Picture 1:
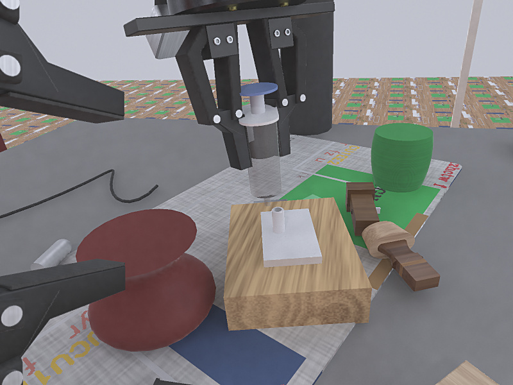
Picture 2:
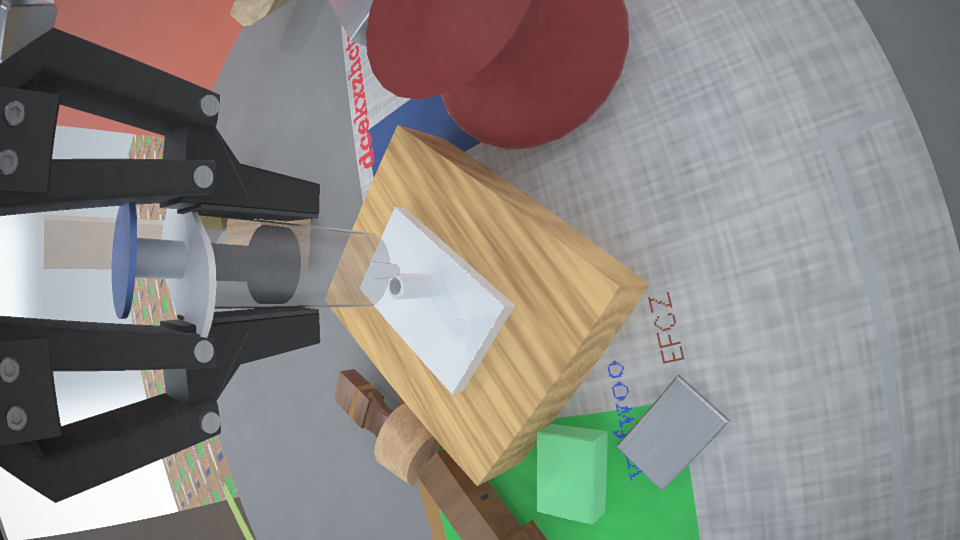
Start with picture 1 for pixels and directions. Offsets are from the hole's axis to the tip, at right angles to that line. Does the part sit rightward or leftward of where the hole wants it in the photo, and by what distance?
Leftward, 6.8 mm

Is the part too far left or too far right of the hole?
left

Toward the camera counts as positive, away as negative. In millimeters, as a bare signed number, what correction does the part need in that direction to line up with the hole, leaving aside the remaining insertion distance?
0.8

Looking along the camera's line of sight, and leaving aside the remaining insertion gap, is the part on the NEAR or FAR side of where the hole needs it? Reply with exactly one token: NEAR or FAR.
FAR

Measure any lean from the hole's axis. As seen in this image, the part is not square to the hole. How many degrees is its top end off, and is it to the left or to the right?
2 degrees, to the left

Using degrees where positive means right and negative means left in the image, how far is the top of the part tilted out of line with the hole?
-2°

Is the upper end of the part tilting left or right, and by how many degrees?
Left, 2 degrees
